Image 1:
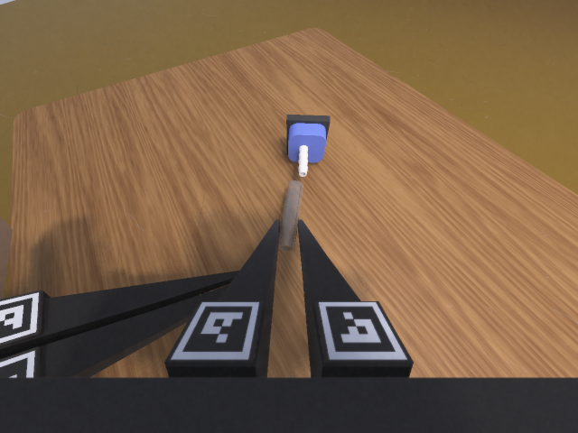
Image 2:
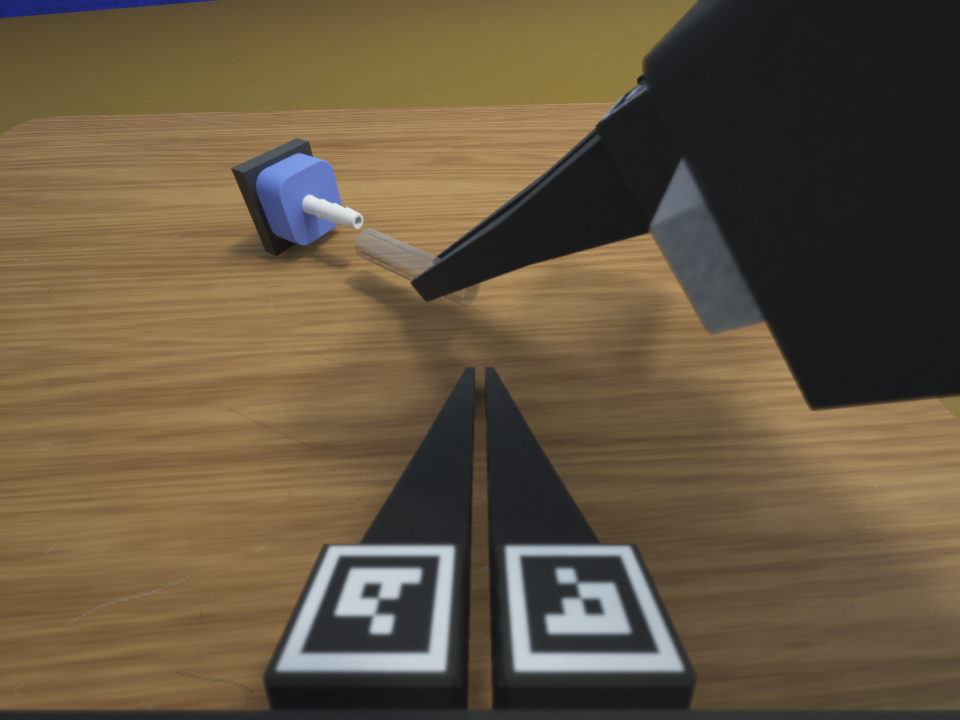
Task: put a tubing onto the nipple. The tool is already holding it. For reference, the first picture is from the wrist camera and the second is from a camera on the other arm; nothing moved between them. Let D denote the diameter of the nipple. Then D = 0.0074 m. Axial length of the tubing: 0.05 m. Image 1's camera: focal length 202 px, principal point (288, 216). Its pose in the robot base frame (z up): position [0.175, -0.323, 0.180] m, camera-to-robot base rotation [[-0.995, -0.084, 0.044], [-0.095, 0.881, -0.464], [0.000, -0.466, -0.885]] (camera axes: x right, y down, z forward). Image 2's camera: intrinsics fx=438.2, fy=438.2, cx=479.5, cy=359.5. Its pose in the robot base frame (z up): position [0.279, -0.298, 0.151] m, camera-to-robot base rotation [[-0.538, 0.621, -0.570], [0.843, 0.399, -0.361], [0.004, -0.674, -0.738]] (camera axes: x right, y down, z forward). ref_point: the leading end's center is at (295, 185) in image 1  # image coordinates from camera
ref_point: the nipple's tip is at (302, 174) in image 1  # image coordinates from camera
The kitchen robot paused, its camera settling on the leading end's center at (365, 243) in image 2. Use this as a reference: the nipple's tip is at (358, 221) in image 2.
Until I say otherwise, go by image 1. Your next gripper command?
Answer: Swing the tubing's tail end 5° to the right, pivoting on its leading end. Shift the tubing 5 mm to the right and 5 mm nearer to the camera. Then push it straight on.
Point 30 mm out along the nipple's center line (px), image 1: (302, 208)
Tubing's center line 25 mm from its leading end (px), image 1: (291, 213)
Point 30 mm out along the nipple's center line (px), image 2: (421, 243)
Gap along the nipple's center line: 7 mm
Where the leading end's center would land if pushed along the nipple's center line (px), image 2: (352, 238)
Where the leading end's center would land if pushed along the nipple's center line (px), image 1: (296, 178)
